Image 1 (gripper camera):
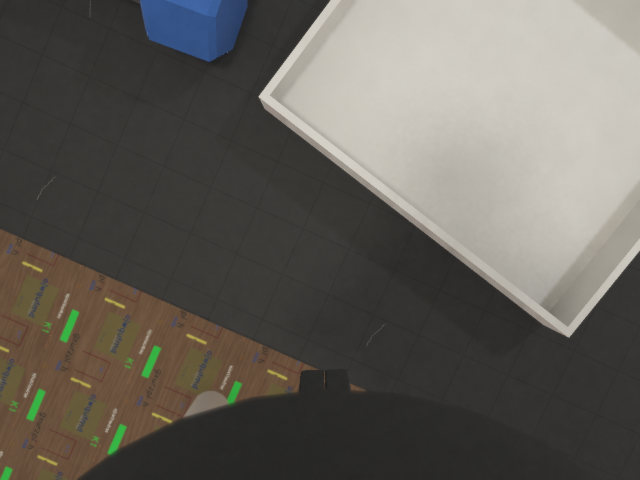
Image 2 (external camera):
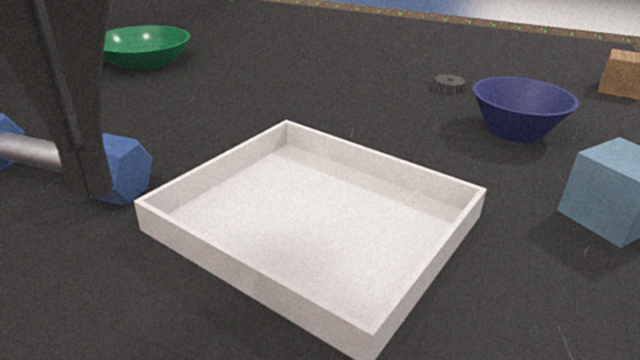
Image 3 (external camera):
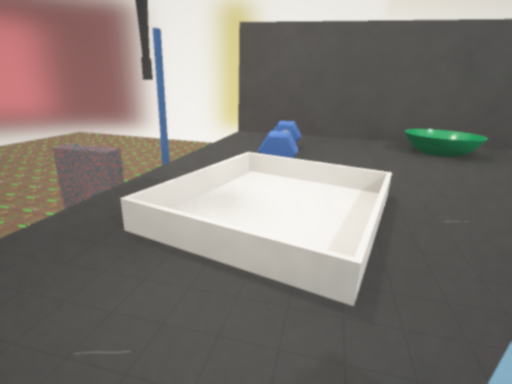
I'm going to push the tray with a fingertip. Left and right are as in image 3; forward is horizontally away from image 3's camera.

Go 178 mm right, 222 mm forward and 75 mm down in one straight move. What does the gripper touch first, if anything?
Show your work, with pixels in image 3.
Path of the gripper's tip: (148, 79) to (289, 128)
Height above the table: 112 mm to 37 mm
After 268 mm, a finger hits the dumbbell at (282, 124).
Answer: The dumbbell
